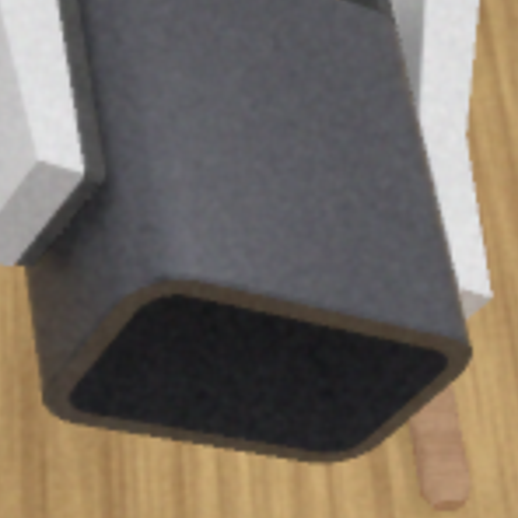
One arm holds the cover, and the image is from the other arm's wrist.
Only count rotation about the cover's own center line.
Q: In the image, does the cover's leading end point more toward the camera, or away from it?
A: toward
